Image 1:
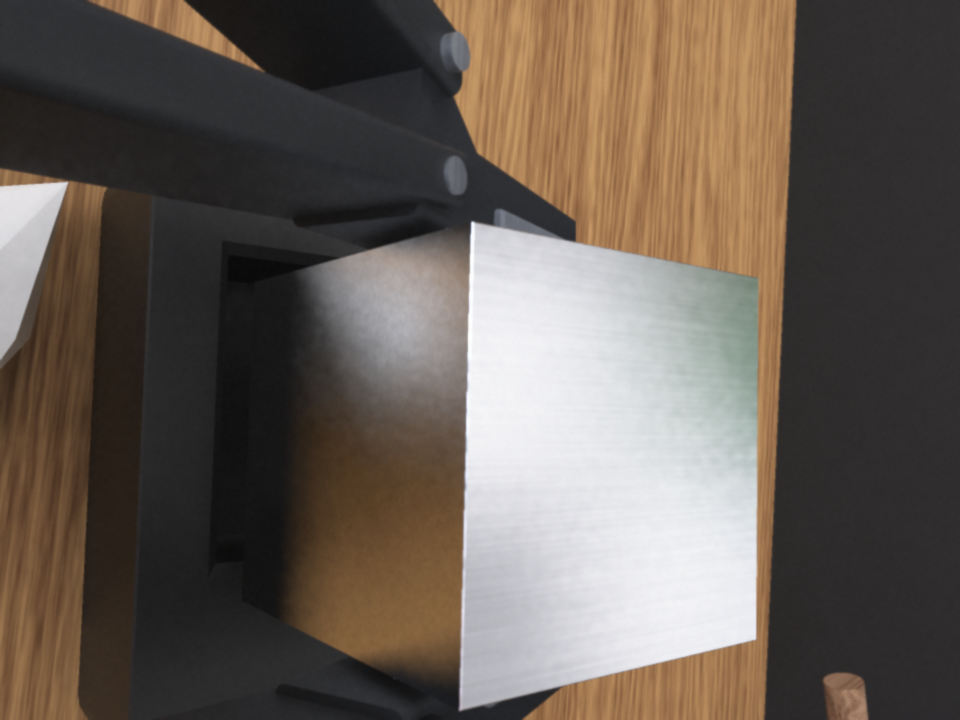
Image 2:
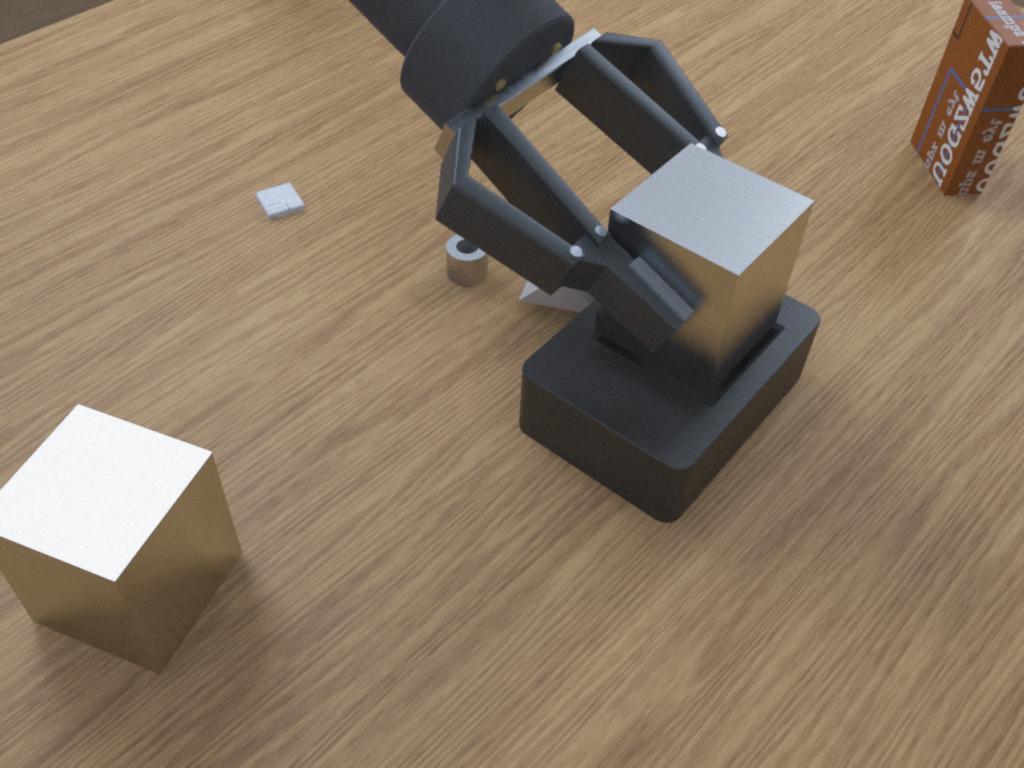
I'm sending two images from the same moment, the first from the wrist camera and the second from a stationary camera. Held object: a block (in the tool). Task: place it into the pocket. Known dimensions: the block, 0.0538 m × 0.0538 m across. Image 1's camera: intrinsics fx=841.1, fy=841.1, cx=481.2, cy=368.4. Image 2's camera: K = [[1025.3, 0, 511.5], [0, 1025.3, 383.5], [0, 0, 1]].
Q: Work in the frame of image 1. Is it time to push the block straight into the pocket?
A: Not yet. Move the block 5.4 mm toward the top of the picture and 0.6 mm nearer to the camera. Then slide it straight in.
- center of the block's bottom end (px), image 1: (384, 440)
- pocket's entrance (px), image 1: (363, 410)
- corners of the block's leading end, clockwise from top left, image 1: (253, 282), (499, 311), (493, 570), (241, 600)
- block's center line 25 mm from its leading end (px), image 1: (462, 446)
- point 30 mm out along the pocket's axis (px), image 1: (451, 413)
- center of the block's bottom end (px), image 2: (685, 326)
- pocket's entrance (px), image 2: (688, 332)
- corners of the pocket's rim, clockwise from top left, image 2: (597, 336), (670, 269), (779, 327), (710, 402)
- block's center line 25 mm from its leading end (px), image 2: (696, 281)
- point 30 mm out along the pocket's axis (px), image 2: (701, 278)
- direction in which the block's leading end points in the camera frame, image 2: [-0.03, 0.66, 0.75]
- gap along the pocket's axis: 7.7 mm
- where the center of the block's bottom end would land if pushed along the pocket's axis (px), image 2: (682, 339)
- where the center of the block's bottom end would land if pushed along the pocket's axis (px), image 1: (364, 438)

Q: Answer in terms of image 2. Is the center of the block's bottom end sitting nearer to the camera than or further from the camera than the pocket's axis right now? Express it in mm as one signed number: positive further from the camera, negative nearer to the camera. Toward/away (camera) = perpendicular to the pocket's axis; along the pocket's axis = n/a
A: -5.1

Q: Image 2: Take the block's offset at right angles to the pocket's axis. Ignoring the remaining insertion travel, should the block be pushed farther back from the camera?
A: Yes.
